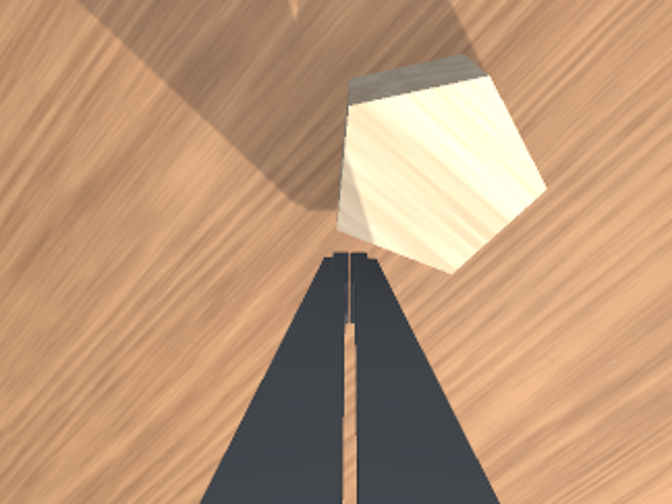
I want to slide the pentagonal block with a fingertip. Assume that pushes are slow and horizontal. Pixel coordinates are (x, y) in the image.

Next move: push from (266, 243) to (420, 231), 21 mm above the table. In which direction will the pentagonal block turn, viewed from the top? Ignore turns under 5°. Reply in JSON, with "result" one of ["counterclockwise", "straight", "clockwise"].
{"result": "counterclockwise"}
